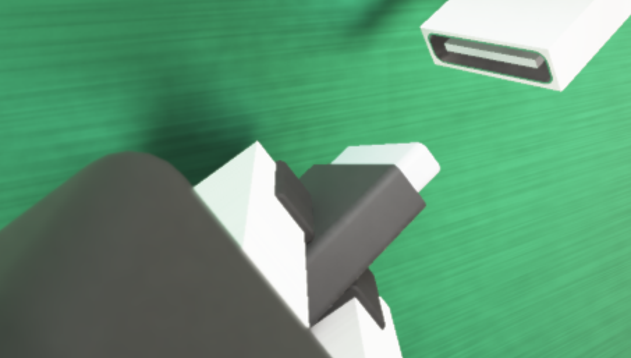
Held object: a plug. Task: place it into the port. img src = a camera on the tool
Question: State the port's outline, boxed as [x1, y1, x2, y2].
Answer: [429, 35, 550, 81]

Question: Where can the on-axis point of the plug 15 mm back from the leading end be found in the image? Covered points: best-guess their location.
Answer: (340, 206)

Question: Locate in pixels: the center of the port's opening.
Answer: (486, 57)

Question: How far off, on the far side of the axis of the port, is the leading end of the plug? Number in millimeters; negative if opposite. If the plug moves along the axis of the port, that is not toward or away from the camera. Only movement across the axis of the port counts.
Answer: +1

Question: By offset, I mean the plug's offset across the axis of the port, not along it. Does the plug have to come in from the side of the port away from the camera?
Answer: Yes

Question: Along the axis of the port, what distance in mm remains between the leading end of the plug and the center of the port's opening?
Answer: 33 mm

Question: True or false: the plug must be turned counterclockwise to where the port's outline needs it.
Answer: False

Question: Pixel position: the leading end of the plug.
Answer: (390, 157)

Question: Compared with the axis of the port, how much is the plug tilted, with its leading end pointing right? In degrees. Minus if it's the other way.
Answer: +1

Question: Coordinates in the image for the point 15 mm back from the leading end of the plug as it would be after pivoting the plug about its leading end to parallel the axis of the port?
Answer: (342, 206)

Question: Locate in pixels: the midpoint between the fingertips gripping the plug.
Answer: (285, 250)

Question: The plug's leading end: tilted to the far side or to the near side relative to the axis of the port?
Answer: near side

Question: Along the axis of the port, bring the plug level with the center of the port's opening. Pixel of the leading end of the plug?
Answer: (486, 60)
